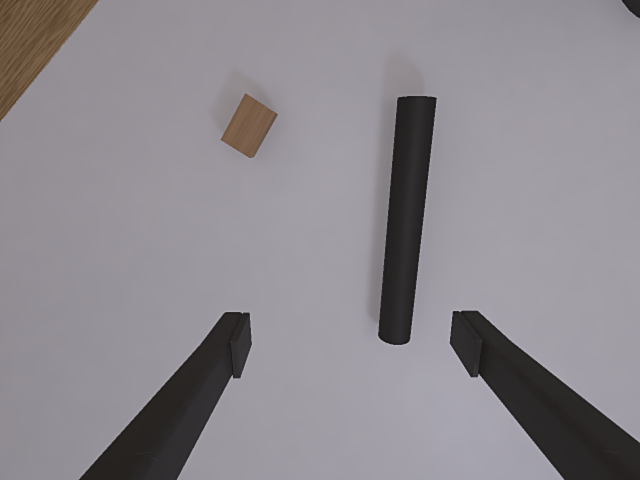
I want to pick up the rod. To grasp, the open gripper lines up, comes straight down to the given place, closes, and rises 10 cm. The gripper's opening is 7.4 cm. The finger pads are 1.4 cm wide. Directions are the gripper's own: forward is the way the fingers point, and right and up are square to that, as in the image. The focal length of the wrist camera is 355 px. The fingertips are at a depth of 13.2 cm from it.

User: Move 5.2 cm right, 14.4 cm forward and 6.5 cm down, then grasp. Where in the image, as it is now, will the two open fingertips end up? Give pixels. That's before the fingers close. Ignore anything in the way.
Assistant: (353, 307) and (445, 307)

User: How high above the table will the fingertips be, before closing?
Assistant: 2.4 cm

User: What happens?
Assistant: It slips out of the fingers as they lift.

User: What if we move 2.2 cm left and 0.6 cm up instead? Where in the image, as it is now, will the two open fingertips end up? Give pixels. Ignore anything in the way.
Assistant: (189, 313) and (390, 311)

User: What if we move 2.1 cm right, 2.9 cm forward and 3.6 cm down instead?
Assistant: (310, 364) and (466, 363)
